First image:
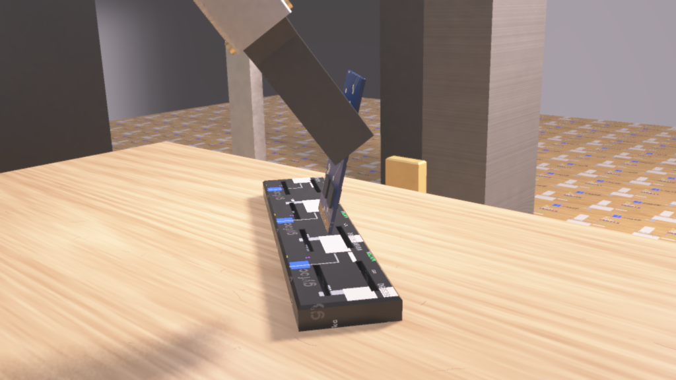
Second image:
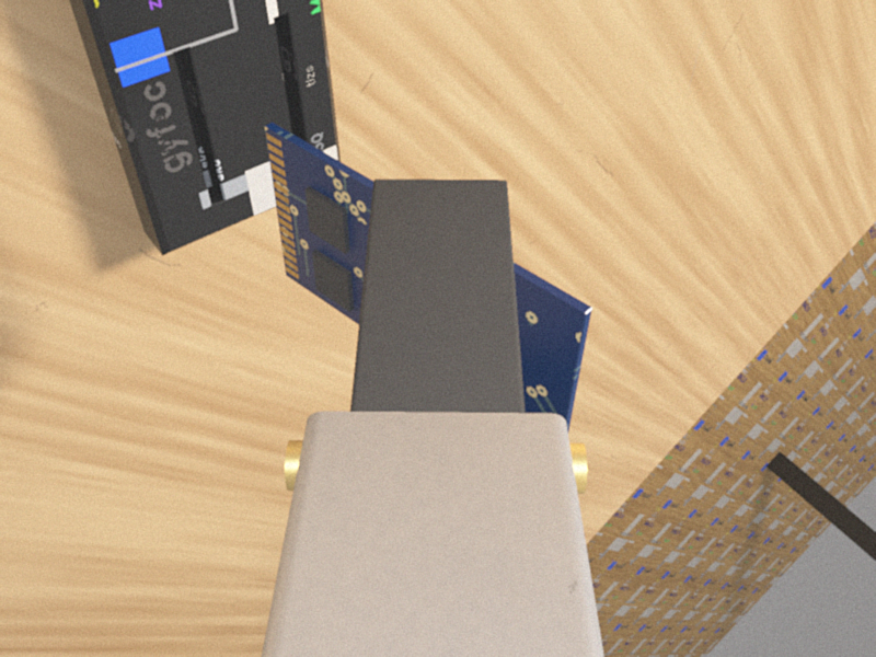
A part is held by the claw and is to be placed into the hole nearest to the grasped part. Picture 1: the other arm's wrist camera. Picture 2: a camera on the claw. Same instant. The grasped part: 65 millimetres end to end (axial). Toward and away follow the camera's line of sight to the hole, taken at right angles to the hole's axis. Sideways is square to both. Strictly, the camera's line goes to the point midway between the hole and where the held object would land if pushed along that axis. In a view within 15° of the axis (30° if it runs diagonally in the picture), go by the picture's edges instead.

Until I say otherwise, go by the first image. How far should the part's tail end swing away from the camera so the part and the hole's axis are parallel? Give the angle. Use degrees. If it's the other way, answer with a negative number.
-1
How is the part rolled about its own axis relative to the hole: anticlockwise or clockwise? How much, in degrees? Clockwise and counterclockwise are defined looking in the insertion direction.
2° clockwise
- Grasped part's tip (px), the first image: x=324, y=221
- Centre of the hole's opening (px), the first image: x=321, y=279
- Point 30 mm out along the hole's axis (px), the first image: x=319, y=215
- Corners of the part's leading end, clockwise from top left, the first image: x=317, y=209, x=321, y=209, x=331, y=234, x=327, y=234
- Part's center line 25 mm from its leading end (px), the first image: x=336, y=166
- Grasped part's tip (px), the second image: x=278, y=203
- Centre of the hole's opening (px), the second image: x=201, y=132
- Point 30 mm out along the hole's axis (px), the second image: x=275, y=212
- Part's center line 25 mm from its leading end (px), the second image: x=379, y=267
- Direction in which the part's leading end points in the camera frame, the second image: [-0.75, -0.49, 0.45]
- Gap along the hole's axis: 27.5 mm
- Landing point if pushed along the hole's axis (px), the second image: x=210, y=131
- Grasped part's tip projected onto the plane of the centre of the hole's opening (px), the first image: x=325, y=279
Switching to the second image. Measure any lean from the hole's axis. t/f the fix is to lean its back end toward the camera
true
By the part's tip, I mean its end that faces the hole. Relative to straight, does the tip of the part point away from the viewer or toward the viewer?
toward
